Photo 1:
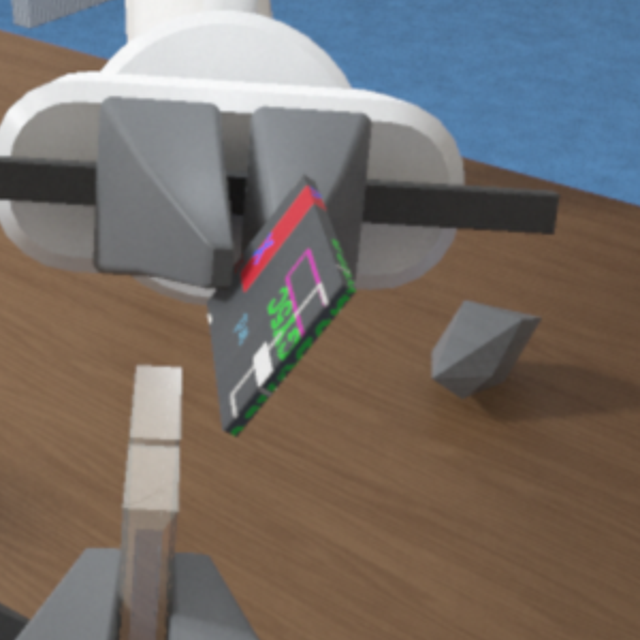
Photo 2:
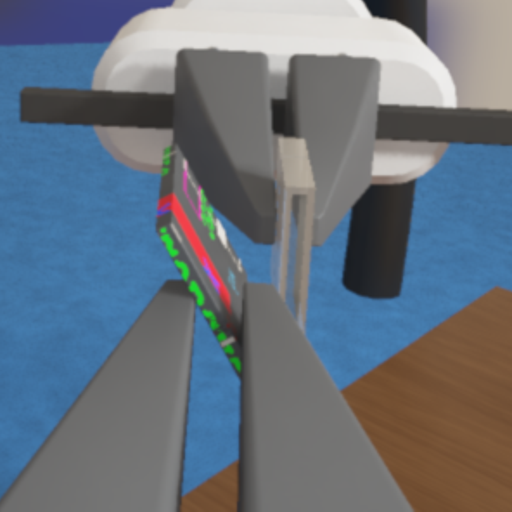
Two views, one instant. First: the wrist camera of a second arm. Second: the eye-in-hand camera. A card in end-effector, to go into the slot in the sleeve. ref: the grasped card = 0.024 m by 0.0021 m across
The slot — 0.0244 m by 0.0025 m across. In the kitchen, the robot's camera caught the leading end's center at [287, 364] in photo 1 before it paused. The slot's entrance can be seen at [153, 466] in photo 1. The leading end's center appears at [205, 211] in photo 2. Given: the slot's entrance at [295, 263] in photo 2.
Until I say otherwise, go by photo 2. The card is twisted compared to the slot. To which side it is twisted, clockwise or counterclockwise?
Counterclockwise

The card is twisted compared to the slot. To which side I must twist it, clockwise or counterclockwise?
Clockwise

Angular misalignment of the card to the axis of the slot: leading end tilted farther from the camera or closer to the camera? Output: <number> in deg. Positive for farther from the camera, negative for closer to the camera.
+2

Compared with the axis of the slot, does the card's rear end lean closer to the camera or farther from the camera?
closer

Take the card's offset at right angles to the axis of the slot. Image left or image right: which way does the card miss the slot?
Image left

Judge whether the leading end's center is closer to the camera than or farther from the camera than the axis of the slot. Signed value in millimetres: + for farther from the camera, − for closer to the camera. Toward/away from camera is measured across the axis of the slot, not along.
-12.3

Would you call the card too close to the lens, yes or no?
Yes

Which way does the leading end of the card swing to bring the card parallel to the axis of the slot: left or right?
right

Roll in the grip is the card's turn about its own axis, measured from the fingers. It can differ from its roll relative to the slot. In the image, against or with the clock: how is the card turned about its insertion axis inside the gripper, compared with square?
against the clock

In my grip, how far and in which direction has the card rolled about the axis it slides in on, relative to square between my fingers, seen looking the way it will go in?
30° counterclockwise
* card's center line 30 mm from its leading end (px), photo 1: [260, 248]
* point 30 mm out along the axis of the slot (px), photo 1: [160, 339]
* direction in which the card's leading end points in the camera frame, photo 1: [0.05, 0.47, -0.88]
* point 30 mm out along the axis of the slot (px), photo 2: [308, 368]
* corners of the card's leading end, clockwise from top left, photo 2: [163, 148], [176, 142], [246, 272], [234, 278]
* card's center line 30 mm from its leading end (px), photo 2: [209, 302]
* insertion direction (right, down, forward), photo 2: [0.00, -0.21, 0.98]
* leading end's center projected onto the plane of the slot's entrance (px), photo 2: [207, 196]
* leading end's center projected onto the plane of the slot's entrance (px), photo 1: [291, 392]
